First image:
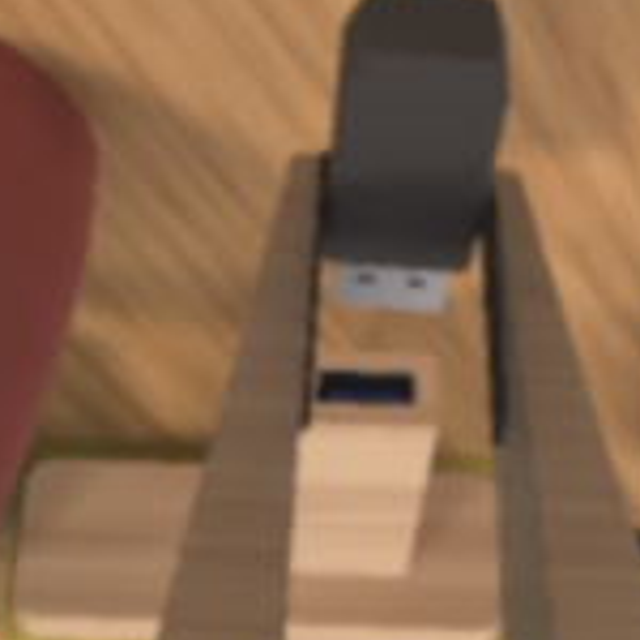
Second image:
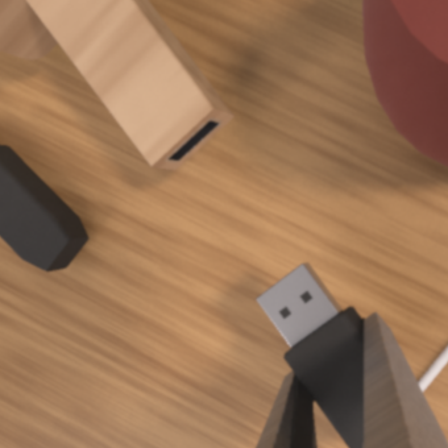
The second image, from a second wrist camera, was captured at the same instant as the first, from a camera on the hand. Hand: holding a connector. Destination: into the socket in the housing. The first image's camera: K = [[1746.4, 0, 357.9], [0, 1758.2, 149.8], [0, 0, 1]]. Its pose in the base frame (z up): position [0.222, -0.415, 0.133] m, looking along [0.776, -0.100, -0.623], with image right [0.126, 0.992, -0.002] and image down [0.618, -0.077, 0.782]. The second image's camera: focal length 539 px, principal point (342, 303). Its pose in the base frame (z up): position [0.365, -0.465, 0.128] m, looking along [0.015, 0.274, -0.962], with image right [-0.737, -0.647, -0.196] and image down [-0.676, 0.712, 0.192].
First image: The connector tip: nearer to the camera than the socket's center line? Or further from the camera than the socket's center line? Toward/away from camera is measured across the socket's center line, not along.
nearer
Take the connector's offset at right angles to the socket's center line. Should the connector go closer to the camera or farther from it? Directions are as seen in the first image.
Farther
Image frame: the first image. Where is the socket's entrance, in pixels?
(366, 388)
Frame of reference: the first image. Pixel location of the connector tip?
(387, 291)
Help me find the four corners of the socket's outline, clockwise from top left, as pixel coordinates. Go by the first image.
(317, 368), (414, 372), (415, 407), (316, 403)
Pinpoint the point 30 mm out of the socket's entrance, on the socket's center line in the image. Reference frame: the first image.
(385, 251)
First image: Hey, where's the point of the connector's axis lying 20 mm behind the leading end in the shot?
(404, 183)
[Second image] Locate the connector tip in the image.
(281, 279)
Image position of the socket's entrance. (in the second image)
(193, 141)
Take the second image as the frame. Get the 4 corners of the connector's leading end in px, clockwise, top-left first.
(254, 298), (302, 262), (308, 261), (262, 295)
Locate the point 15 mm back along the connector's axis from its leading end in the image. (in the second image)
(326, 341)
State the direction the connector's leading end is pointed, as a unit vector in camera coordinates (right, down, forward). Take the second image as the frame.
[-0.59, -0.81, -0.01]
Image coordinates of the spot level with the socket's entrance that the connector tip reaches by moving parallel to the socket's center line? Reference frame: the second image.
(174, 135)
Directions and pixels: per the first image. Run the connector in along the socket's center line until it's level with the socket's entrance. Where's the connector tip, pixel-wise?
(363, 448)
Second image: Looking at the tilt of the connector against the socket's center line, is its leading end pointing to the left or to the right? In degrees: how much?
1° right
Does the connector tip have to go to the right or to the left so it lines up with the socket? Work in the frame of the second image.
right
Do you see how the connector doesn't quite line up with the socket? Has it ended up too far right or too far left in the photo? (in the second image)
It's ended up too far left.
